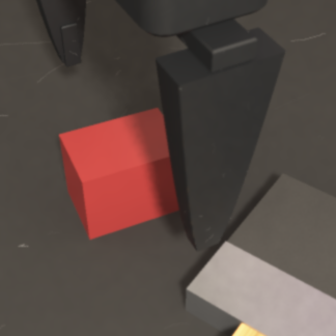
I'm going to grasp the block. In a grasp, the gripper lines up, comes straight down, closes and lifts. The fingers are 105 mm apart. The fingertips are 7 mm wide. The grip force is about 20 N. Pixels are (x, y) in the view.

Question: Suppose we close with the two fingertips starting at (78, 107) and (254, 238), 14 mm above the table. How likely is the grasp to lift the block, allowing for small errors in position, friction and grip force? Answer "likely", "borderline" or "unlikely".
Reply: likely
